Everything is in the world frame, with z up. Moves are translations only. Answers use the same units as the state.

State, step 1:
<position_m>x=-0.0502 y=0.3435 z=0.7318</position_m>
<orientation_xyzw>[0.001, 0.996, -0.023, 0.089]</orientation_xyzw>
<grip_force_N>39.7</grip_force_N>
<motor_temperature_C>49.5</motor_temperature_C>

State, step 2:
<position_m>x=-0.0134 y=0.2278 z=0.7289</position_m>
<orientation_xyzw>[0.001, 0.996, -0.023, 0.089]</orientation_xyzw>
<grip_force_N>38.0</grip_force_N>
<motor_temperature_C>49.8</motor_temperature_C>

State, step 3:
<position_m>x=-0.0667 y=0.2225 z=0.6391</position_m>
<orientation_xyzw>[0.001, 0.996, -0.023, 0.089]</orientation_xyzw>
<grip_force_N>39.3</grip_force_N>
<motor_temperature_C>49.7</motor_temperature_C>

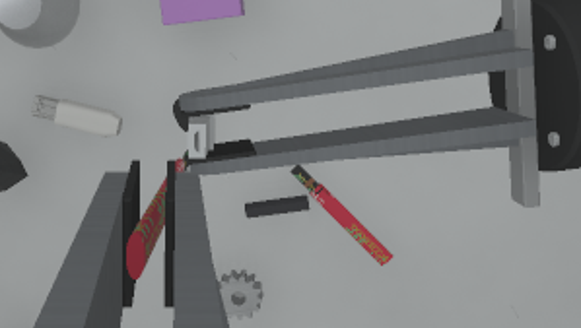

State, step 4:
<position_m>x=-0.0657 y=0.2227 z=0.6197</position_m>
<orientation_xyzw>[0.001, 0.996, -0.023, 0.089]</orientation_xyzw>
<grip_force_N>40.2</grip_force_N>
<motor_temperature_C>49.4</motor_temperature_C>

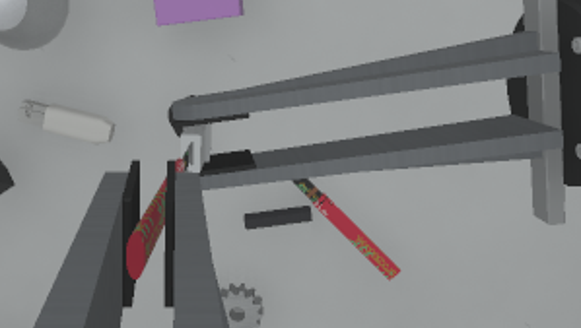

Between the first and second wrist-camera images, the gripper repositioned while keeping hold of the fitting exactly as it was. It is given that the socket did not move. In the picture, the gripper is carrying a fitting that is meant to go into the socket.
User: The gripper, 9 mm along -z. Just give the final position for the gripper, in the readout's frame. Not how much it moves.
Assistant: x=-0.0657 y=0.2227 z=0.6107
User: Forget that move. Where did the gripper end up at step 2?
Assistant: x=-0.0134 y=0.2278 z=0.7289
